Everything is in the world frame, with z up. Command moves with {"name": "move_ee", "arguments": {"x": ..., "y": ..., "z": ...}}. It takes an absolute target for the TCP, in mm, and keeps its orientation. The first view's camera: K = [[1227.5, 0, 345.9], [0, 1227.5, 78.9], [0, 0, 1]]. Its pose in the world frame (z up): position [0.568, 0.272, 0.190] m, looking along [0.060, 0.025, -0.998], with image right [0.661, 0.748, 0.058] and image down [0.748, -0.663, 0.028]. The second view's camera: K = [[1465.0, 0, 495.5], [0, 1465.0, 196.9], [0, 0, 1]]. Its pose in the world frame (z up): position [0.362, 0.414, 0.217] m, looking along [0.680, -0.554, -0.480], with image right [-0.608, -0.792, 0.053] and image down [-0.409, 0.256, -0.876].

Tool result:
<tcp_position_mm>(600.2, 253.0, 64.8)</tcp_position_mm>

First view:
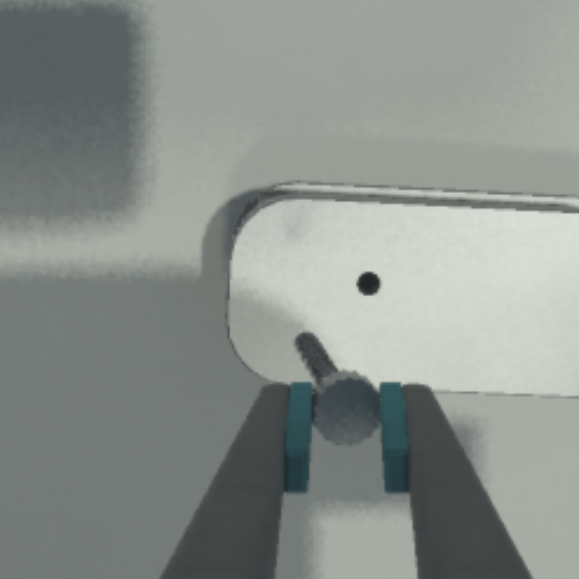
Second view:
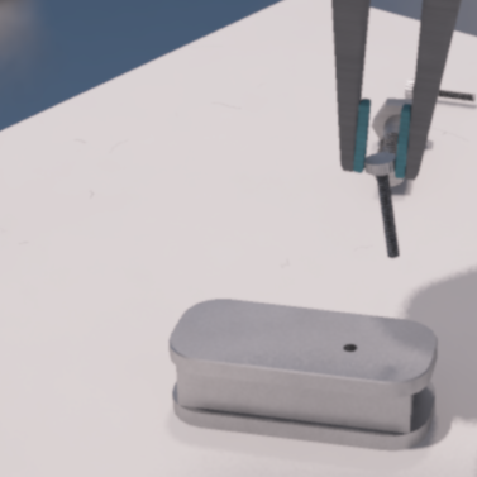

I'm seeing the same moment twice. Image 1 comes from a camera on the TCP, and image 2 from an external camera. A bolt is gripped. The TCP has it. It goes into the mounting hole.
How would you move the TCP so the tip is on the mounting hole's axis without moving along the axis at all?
{"name": "move_ee", "arguments": {"x": 604.8, "y": 261.5, "z": 64.8}}

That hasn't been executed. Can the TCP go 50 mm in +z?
{"name": "move_ee", "arguments": {"x": 600.2, "y": 253.0, "z": 114.8}}
